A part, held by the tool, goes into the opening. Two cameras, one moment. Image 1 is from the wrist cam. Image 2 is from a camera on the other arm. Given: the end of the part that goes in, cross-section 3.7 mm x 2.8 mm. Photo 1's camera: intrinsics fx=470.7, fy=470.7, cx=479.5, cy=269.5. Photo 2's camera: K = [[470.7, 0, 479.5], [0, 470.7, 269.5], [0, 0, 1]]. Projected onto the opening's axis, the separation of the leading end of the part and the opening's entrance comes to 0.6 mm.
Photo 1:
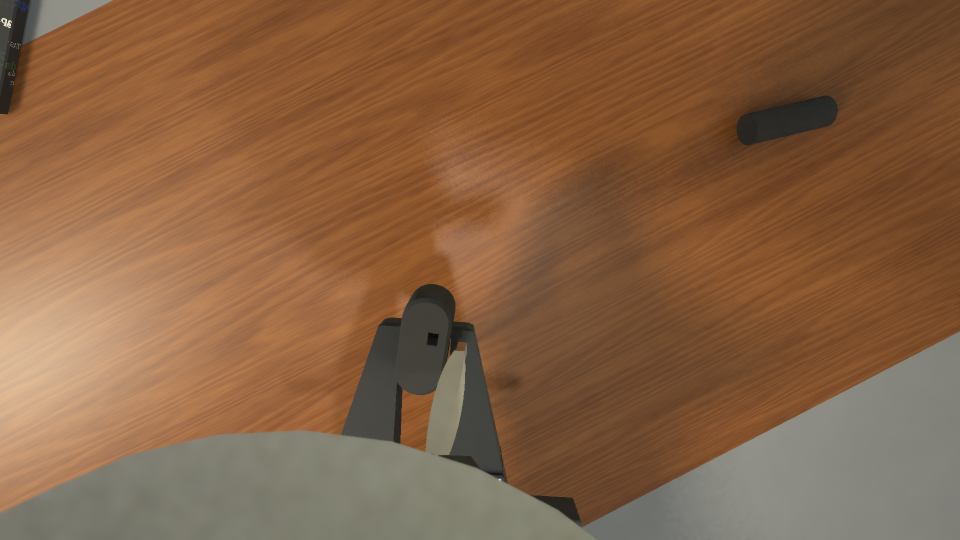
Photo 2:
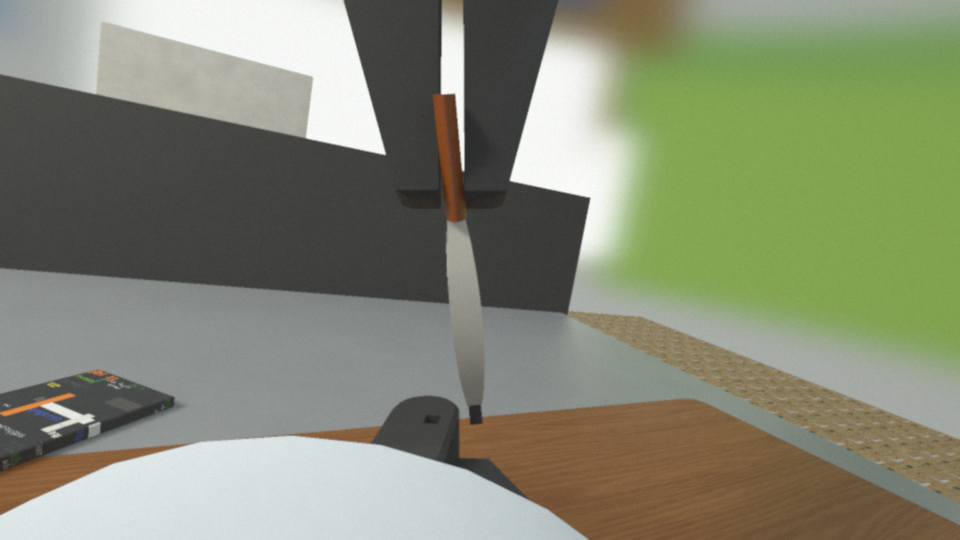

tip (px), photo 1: (462,346)
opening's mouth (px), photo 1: (432,339)
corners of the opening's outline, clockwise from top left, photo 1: (428,332), (438,334), (436,346), (426,344)
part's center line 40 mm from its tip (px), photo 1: (438,443)
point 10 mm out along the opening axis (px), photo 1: (428,352)
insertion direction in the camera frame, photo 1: [0.03, -0.27, 0.96]
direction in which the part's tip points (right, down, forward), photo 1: [0.12, -0.46, 0.88]
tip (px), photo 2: (475,419)
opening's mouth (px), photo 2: (432,418)
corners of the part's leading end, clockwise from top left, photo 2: (469,414), (481,413), (482,423), (470,425)
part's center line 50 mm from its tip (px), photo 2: (454,200)
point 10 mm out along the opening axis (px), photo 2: (431,376)
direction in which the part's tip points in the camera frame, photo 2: [0.08, 0.93, 0.36]
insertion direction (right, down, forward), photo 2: [0.00, 0.99, 0.15]
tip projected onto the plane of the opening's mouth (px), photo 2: (475,421)
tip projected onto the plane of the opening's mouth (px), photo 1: (462,345)
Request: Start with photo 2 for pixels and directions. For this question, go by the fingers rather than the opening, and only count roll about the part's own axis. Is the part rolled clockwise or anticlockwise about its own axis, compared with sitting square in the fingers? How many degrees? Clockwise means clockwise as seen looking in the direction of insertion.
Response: anticlockwise, 3°
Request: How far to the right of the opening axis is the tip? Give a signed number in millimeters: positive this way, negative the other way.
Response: 10
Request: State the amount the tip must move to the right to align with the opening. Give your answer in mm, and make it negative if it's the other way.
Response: -10
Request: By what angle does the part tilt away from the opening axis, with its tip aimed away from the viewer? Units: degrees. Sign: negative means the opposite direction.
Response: 12
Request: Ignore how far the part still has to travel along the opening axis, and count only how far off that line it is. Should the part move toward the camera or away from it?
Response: away
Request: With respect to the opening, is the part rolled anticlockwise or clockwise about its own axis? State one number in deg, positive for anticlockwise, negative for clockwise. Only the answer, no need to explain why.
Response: 10
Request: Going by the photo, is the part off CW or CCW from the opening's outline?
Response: It's off 10° CCW.
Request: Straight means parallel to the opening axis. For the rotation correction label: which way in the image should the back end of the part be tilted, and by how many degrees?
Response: Right, 5°
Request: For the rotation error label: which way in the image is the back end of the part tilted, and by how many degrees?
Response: Left, 5°
